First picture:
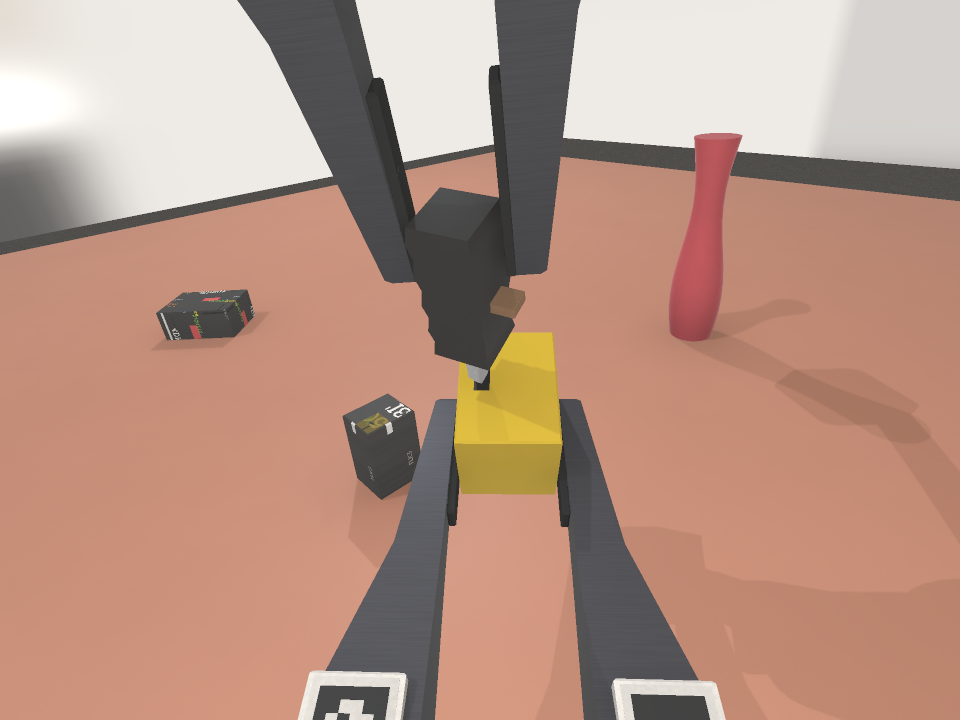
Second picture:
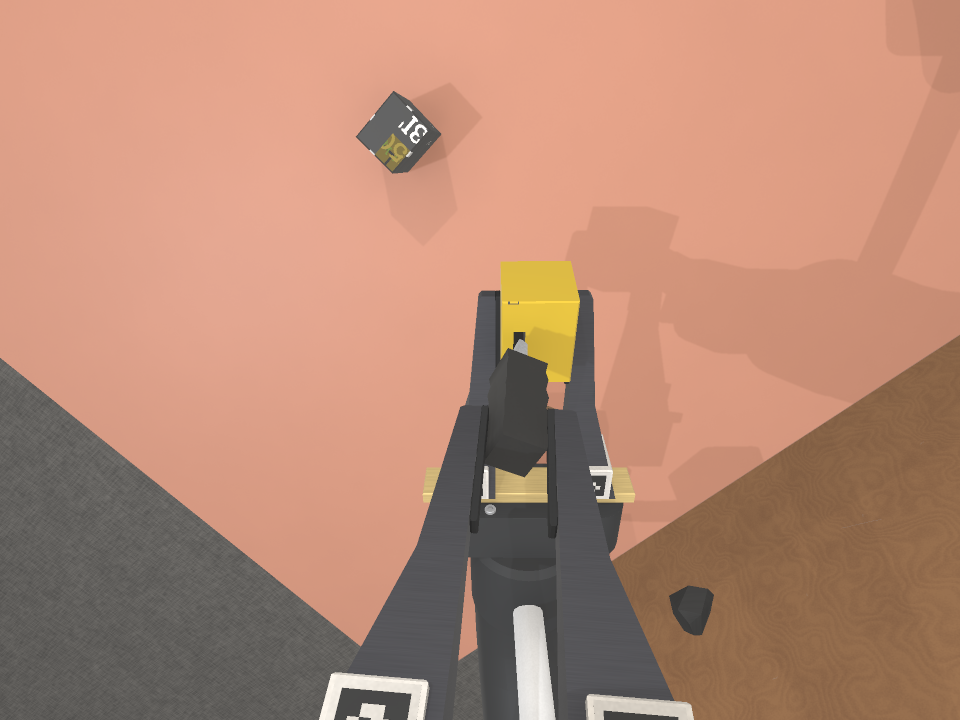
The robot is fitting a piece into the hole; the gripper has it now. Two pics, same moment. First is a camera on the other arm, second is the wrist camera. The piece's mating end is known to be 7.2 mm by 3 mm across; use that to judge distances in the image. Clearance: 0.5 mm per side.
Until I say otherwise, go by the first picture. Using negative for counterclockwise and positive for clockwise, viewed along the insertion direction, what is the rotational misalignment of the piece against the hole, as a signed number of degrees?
+24°

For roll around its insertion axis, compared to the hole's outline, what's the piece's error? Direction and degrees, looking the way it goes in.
Clockwise 24°
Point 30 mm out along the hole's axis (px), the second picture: (523, 403)
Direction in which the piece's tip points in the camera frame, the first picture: [0.11, 0.64, 0.76]
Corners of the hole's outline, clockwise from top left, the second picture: (513, 332), (525, 332), (524, 350), (513, 350)
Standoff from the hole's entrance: 0.2 mm

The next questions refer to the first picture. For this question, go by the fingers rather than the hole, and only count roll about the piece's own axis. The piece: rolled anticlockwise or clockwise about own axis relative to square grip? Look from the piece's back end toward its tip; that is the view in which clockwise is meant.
Clockwise

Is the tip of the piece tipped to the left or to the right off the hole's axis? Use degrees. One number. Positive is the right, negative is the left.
+4

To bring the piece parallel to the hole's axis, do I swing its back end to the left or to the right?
Right

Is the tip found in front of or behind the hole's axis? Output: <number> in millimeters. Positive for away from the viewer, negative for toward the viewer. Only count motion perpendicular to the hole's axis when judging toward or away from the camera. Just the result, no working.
-0.4
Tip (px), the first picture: (482, 378)

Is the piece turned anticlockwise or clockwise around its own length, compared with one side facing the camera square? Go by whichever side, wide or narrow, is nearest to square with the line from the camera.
Clockwise
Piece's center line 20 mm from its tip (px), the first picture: (472, 324)
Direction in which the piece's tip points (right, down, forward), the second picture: [0.08, -0.65, 0.76]
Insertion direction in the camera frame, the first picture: [0.04, 0.65, 0.76]
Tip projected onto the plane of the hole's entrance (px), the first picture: (482, 378)
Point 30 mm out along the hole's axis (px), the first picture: (476, 290)
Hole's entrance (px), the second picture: (519, 341)
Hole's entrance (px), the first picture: (482, 377)

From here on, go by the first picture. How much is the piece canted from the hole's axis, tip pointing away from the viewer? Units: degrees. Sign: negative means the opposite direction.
0
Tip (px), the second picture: (519, 342)
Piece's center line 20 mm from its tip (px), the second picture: (517, 382)
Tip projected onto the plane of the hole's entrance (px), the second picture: (519, 342)
